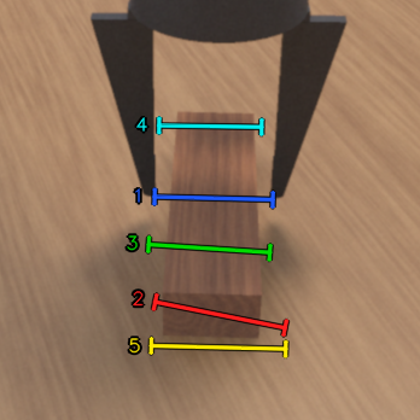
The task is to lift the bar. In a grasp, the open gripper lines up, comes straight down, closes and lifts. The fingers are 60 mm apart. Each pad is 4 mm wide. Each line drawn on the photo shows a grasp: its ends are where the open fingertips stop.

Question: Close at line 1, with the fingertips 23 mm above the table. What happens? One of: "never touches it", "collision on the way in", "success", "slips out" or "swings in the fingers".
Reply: success
